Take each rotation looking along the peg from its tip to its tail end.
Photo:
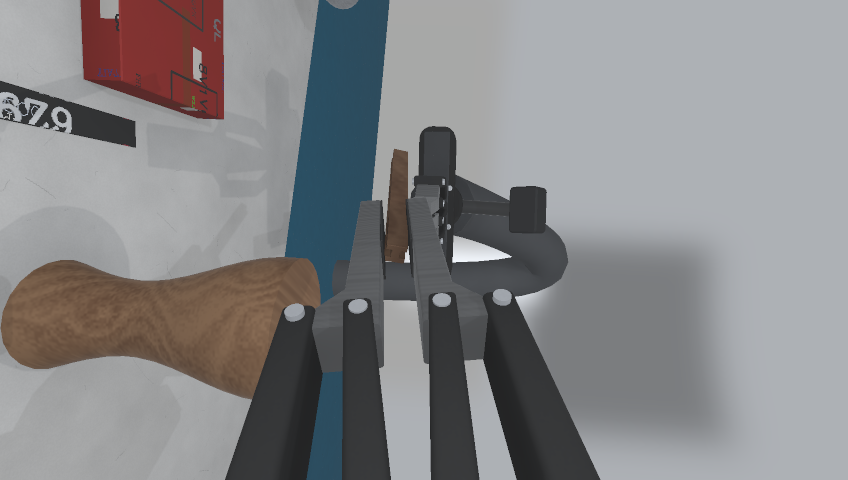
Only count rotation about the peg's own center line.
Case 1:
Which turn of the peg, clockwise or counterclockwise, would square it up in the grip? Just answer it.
clockwise
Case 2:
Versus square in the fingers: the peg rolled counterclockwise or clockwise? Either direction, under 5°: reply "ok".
counterclockwise
